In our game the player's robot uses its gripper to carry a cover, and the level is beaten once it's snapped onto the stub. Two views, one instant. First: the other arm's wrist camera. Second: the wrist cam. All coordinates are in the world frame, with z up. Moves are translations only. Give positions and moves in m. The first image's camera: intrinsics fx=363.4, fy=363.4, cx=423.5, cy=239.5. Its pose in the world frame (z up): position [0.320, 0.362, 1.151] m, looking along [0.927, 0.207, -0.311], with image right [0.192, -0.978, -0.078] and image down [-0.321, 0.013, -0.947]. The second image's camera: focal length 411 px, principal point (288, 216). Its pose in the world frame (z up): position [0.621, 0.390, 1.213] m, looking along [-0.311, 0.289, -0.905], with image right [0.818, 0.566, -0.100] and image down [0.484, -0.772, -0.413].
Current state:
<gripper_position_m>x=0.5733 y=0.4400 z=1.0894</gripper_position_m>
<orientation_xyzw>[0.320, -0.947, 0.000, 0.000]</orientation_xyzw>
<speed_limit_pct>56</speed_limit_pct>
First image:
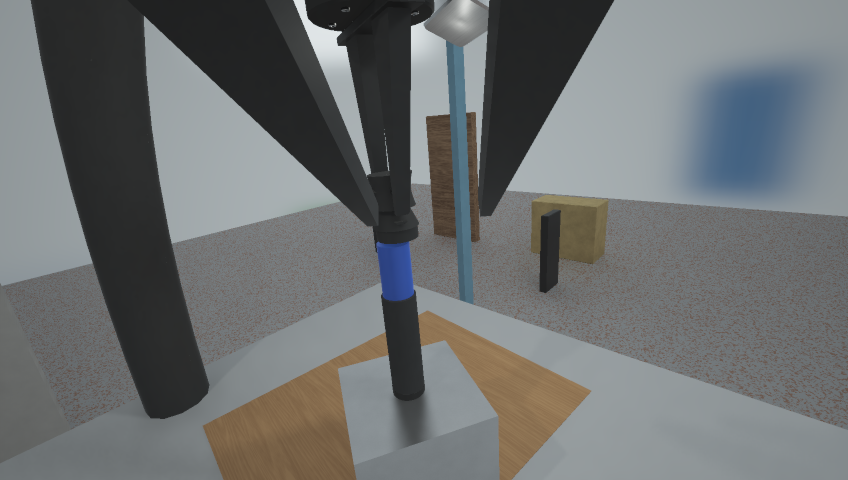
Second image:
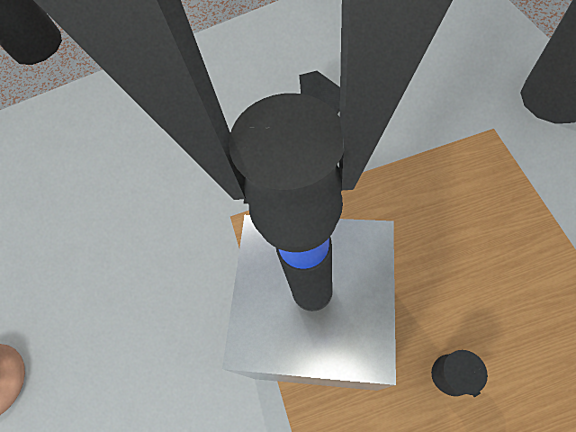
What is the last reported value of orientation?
[0.320, -0.947, 0.000, 0.000]
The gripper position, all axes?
x=0.5733 y=0.4400 z=1.0894
